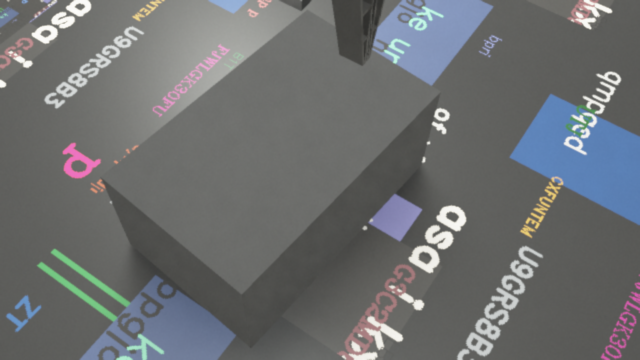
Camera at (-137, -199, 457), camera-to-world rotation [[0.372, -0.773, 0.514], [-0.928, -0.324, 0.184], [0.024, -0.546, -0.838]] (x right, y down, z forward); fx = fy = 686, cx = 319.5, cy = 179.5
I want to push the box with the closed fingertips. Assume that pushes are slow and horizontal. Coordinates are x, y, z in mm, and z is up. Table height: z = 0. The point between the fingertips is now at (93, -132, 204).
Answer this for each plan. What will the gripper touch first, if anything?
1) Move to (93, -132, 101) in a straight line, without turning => Nothing
